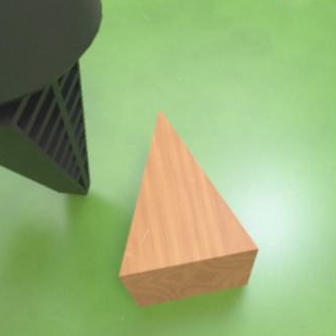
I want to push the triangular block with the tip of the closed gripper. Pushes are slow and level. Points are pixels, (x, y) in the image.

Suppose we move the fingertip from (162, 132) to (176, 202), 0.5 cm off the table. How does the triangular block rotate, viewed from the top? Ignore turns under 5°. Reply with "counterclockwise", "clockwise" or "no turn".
no turn
